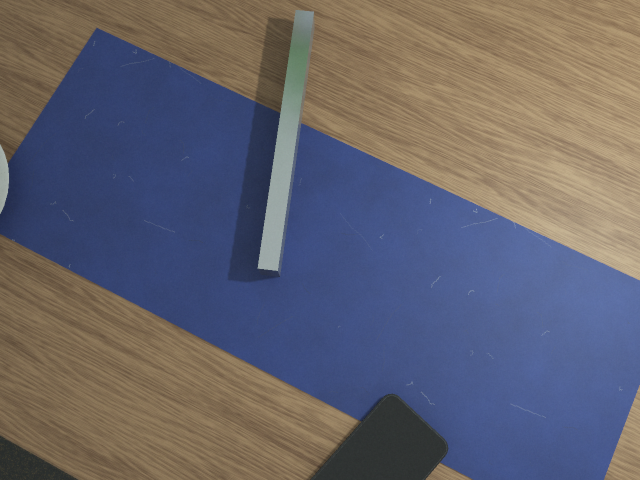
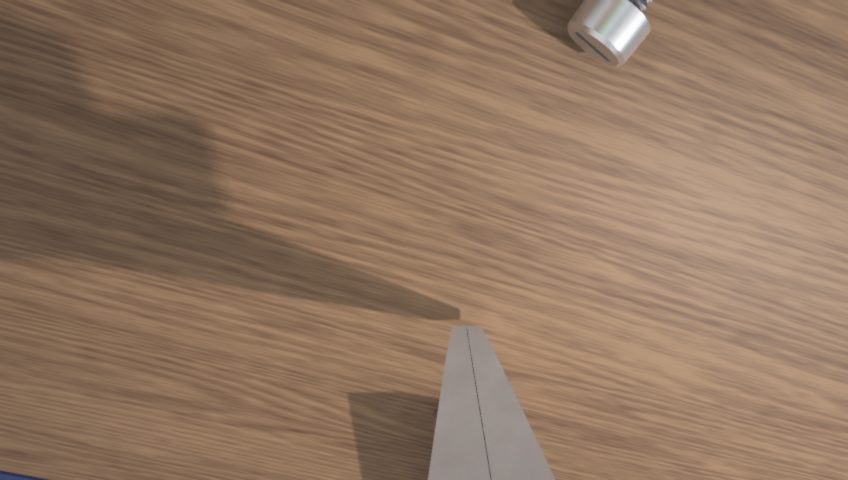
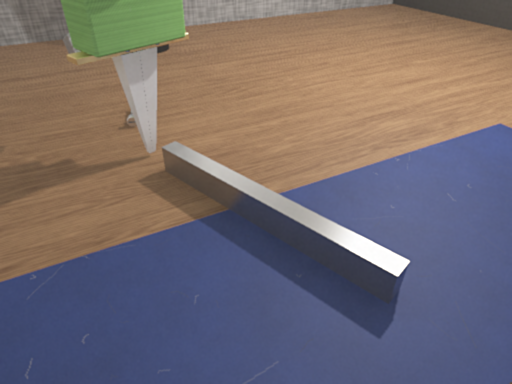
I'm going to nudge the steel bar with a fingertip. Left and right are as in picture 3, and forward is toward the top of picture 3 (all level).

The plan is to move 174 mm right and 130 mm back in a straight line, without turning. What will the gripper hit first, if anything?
The steel bar
